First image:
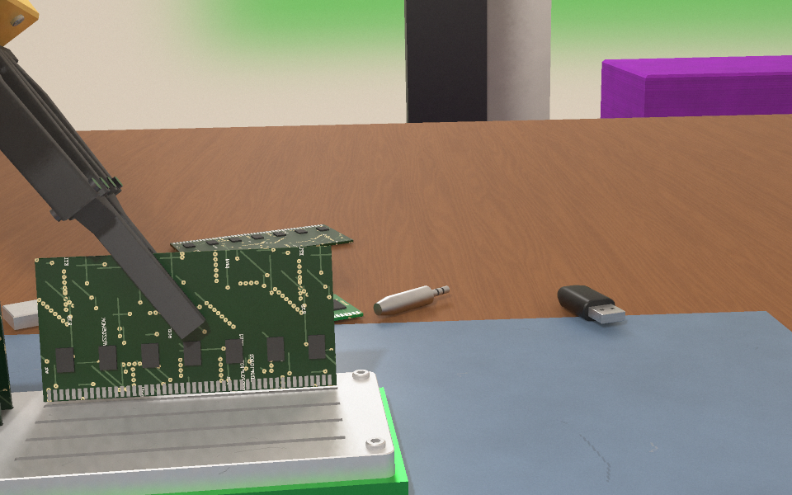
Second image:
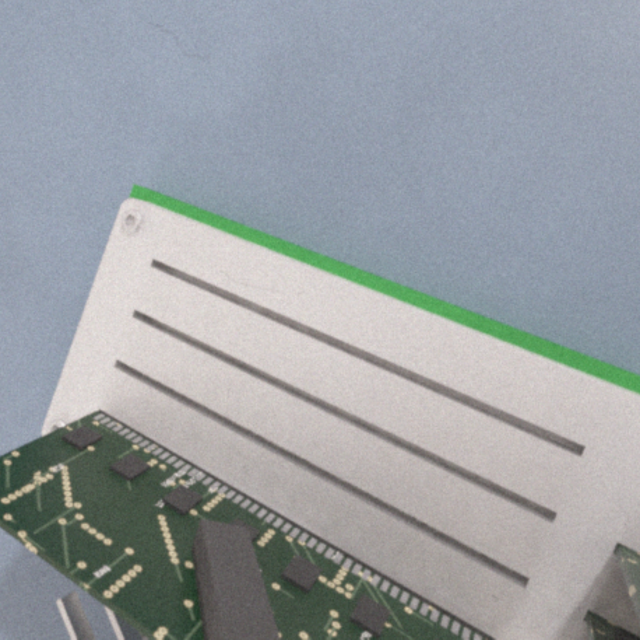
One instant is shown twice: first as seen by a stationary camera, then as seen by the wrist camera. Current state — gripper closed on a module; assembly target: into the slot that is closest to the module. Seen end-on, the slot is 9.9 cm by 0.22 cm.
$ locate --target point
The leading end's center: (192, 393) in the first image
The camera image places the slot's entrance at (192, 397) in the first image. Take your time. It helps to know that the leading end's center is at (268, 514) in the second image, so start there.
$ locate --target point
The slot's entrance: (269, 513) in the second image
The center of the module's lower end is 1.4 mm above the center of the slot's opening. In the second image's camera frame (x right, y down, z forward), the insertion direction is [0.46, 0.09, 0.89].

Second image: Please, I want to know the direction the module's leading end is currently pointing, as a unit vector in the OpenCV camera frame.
[0.51, -0.07, 0.86]
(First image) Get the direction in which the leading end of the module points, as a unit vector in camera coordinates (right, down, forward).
[0.03, 1.00, 0.08]
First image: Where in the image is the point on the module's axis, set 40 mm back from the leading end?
(186, 276)
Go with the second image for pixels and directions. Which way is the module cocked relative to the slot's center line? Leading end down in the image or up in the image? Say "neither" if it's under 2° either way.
Up
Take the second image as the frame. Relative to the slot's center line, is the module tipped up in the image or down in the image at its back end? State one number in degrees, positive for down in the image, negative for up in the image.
9
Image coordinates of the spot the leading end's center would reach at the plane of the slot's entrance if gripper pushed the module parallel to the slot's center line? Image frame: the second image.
(270, 512)
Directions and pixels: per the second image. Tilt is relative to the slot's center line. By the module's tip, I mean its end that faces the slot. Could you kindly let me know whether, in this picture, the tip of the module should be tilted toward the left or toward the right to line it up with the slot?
The tip should be tilted toward the left.
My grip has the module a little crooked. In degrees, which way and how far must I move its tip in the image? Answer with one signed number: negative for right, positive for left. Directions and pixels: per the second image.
4°
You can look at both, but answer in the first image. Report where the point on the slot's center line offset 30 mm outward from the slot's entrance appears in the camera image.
(186, 313)
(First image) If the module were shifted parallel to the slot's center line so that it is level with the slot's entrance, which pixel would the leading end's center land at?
(192, 397)
